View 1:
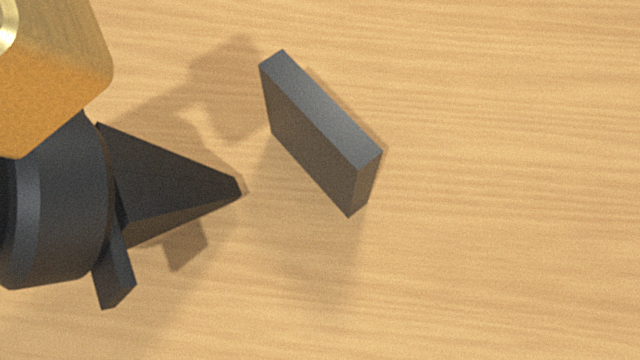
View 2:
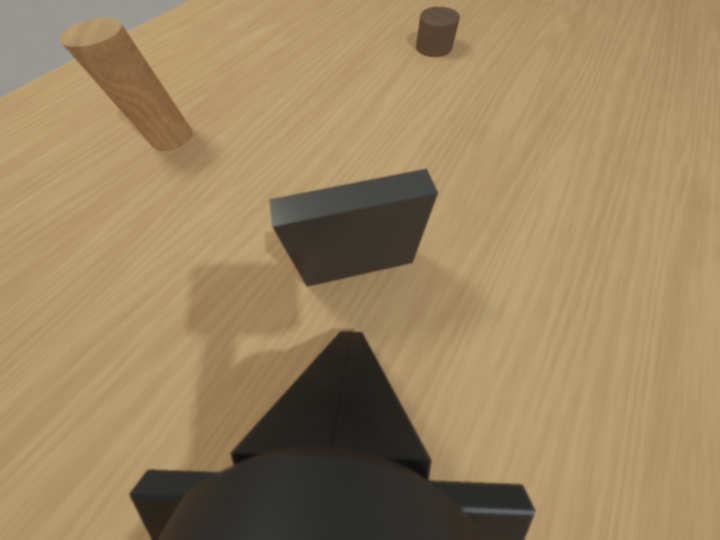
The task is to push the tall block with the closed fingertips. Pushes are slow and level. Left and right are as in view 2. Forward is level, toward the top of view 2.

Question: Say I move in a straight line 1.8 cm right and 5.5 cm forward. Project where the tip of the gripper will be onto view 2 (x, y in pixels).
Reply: (381, 244)

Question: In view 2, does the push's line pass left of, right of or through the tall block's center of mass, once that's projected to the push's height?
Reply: Right of it

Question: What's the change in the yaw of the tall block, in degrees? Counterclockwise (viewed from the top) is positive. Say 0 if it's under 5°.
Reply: 23
